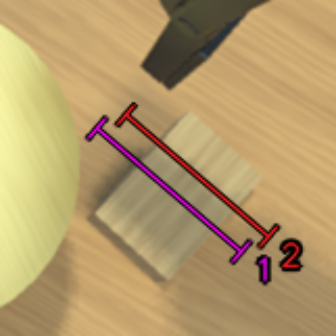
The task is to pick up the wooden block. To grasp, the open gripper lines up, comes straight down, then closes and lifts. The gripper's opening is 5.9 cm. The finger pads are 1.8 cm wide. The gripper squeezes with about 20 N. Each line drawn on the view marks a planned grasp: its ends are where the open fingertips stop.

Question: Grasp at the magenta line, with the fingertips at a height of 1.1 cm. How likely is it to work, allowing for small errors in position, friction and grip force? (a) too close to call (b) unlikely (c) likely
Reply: c
